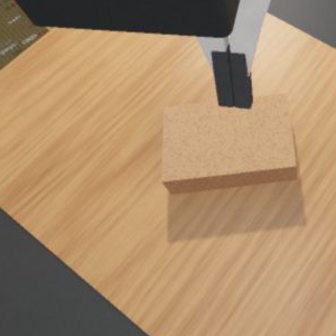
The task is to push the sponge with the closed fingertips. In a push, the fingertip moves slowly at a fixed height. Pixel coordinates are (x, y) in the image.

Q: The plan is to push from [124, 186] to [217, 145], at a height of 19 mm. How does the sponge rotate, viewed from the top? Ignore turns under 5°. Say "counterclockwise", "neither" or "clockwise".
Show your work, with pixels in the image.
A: In the image, it goes mostly right.
The center of mass is at [230, 143].
The push's line passes through the center of mass.
Pushing right, through the center of mass, slides it with almost no turn.
Answer: neither
